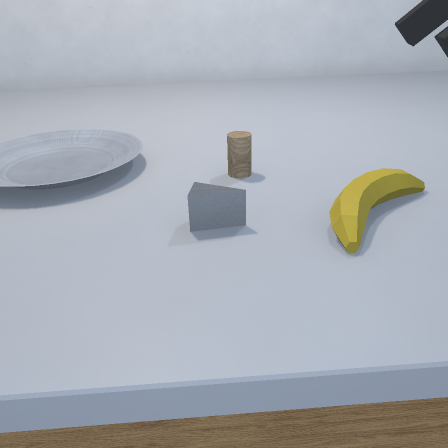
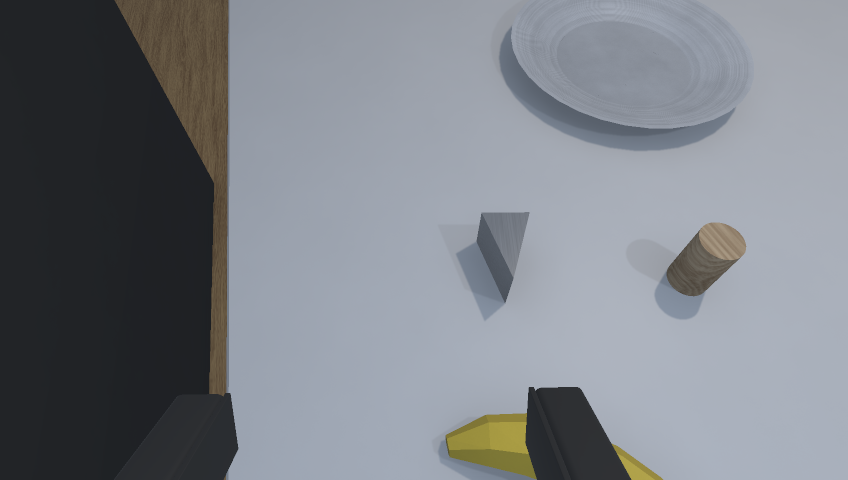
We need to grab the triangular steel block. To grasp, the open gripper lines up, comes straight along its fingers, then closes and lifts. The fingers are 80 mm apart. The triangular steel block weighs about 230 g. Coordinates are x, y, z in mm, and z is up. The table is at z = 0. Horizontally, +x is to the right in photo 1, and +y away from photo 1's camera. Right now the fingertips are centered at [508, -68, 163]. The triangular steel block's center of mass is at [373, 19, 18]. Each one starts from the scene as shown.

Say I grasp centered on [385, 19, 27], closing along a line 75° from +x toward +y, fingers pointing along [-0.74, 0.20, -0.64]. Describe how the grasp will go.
It's held firmly, and lifts cleanly.

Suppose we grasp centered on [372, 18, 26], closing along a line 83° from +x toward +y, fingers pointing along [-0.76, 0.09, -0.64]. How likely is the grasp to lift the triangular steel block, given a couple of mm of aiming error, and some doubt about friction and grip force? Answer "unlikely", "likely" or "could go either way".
likely

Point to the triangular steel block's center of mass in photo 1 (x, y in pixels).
[210, 206]

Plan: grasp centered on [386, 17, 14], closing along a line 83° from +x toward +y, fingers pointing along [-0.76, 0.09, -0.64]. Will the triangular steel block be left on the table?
No

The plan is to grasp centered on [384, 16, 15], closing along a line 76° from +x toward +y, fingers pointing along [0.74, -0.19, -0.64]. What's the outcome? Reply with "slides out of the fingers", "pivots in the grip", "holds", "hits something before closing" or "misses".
holds

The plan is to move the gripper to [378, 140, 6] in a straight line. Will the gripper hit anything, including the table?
Yes

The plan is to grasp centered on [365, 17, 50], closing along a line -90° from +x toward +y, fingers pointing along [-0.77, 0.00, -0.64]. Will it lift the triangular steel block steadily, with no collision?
No

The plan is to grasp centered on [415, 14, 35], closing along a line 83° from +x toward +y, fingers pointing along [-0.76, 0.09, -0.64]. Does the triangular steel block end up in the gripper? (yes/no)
no

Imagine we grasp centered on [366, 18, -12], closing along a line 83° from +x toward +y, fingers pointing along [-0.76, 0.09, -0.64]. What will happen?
A finger hits the table on the way in.

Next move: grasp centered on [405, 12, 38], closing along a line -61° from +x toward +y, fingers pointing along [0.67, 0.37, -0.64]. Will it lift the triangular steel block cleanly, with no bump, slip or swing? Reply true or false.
false
